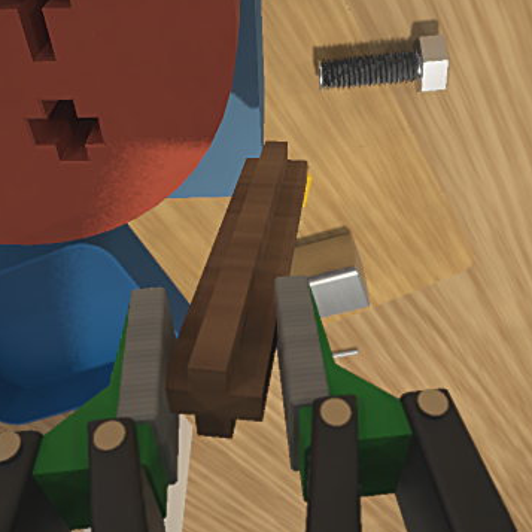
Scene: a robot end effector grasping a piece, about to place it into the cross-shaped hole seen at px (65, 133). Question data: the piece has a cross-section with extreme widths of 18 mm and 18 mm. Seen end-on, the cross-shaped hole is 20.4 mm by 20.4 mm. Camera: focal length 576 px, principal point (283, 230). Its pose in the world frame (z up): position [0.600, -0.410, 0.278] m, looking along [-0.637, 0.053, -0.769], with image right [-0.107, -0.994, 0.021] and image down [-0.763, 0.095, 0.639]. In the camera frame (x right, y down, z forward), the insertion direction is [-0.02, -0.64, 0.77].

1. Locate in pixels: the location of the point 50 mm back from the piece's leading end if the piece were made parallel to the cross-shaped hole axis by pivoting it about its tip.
(279, 290)

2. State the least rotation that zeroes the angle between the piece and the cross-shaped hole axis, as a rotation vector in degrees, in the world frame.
[8, -6, 0]

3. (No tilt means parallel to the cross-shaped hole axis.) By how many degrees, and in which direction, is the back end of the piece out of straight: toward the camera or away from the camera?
2°, toward the camera

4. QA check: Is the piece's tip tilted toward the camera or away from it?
The tip is tilted 2° away from the camera.

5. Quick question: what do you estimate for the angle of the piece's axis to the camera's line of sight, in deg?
29°

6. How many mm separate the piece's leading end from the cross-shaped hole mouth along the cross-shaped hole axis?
8 mm

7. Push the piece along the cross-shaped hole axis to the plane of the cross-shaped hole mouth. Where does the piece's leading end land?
(276, 154)

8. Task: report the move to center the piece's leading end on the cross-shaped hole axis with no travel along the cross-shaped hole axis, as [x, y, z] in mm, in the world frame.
[14.8, 60.9, 0.0]

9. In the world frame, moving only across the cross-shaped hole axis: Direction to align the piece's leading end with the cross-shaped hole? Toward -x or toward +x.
+x

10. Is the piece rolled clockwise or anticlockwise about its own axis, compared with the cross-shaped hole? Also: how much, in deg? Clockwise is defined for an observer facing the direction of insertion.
0°

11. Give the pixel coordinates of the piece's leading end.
(277, 168)

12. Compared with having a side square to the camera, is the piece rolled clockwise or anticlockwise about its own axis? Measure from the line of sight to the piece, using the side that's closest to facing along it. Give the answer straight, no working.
anticlockwise

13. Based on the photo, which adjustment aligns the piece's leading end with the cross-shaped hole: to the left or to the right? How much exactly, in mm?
left, 62 mm

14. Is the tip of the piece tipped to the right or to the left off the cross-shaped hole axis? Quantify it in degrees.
right, 10°

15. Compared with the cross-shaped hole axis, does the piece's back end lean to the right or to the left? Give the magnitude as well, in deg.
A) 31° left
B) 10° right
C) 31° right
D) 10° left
D

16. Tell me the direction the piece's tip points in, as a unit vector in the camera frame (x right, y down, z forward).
[0.13, -0.56, 0.82]
